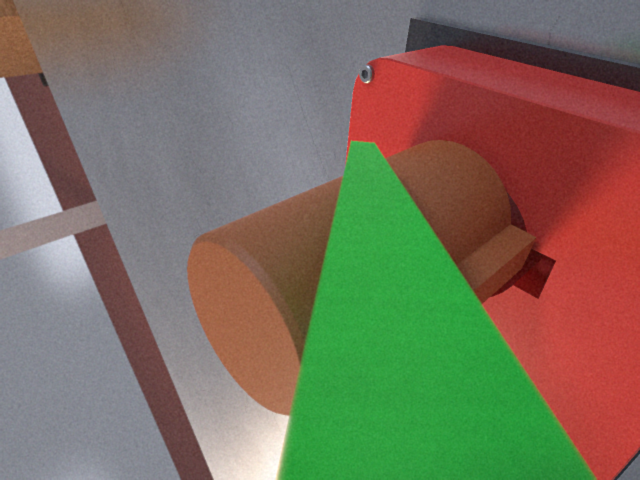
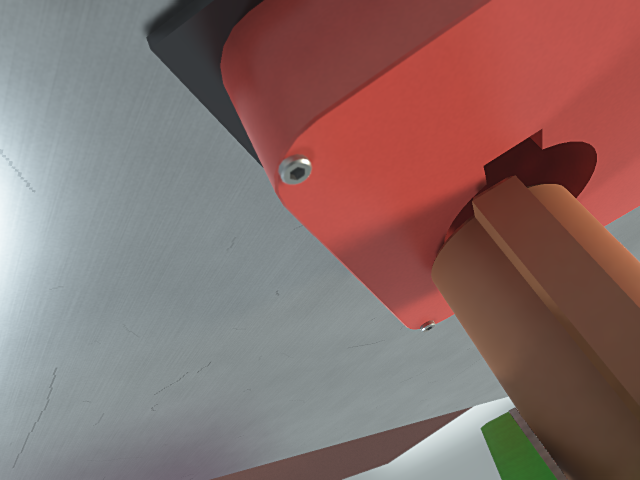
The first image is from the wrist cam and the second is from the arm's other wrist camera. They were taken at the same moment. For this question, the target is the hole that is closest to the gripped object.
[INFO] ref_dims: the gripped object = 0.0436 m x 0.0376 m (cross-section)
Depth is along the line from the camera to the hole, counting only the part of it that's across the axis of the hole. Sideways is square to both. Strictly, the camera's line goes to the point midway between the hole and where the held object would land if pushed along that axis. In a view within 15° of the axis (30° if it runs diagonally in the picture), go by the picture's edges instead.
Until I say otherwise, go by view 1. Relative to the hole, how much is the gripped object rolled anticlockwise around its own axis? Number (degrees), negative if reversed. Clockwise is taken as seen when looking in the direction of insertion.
-2
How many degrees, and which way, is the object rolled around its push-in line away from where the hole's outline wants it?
2° clockwise.
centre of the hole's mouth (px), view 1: (456, 233)
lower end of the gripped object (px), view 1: (446, 206)
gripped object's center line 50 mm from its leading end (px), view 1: (315, 284)
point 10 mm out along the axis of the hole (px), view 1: (436, 246)
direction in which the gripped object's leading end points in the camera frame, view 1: [0.72, -0.37, 0.59]
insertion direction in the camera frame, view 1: [0.72, -0.36, 0.59]
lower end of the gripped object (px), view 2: (496, 237)
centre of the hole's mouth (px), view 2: (518, 209)
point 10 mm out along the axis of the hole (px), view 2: (546, 241)
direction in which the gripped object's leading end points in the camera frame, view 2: [-0.38, -0.74, 0.56]
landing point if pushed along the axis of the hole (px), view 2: (493, 233)
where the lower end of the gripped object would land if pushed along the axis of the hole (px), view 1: (449, 205)
